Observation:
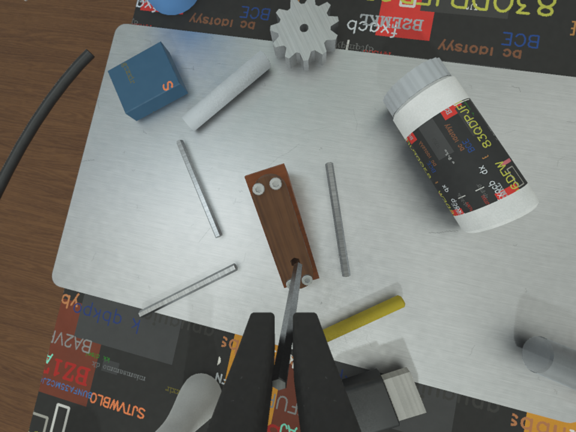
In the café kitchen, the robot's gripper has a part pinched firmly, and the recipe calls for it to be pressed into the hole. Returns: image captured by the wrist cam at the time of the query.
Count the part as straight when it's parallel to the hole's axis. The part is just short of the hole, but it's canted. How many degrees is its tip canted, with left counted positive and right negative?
-8°
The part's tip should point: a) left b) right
a
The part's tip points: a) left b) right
b
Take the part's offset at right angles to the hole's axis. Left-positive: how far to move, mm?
1.5 mm
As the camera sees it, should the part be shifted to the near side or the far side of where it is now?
the far side
